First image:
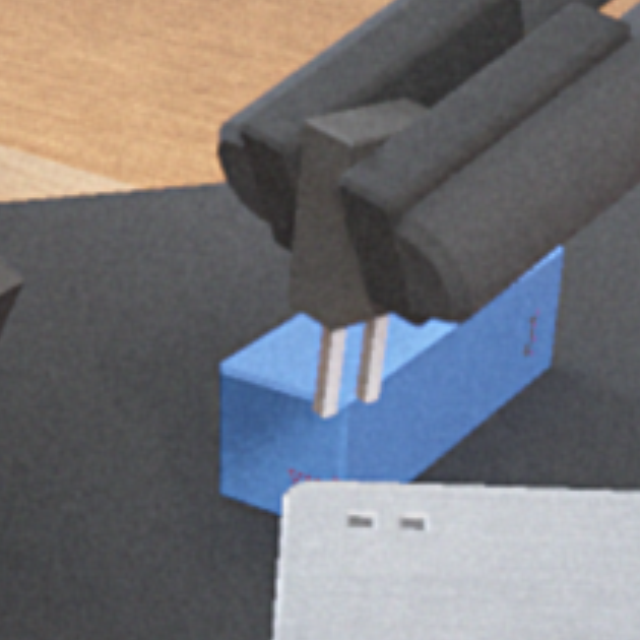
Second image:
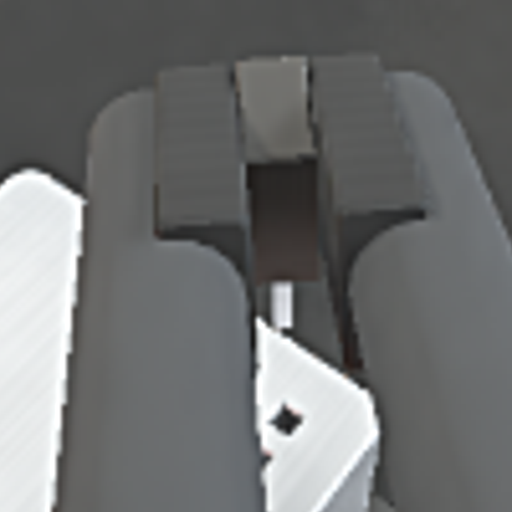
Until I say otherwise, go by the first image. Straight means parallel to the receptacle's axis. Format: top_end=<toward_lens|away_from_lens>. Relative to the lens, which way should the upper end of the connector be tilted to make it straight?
top_end=away_from_lens

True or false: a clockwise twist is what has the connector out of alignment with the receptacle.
False

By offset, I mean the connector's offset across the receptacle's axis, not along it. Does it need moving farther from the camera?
Yes.

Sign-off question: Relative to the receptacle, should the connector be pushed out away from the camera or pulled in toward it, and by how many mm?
Out away from the camera, 3.4 mm

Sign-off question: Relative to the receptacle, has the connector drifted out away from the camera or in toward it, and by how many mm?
In toward the camera, 3.4 mm

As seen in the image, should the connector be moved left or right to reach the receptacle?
Right

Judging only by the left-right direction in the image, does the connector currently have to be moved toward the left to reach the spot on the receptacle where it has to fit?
No

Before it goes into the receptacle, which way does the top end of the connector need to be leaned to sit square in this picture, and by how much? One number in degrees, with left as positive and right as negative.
4°

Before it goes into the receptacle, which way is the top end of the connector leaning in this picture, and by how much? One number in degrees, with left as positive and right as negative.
-4°

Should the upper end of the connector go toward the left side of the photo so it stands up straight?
Yes
